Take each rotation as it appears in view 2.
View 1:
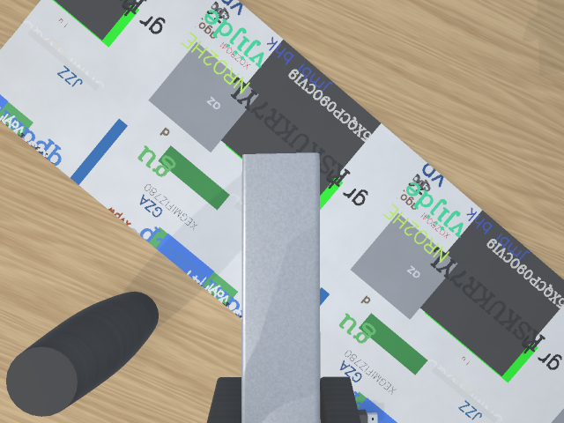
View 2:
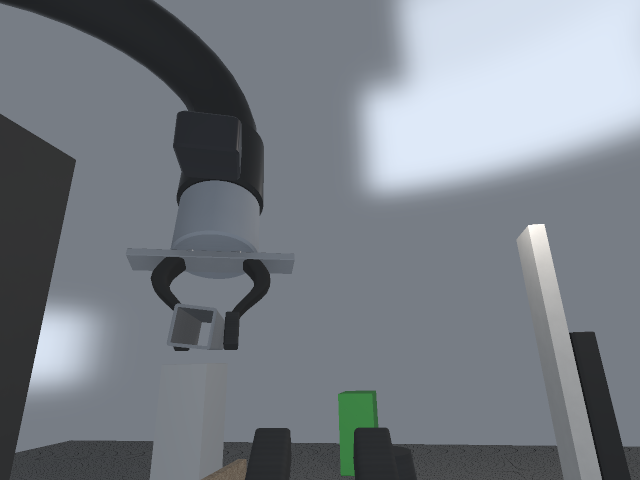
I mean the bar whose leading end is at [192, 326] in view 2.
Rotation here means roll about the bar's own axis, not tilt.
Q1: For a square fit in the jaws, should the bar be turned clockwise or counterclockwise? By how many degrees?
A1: 7° counterclockwise
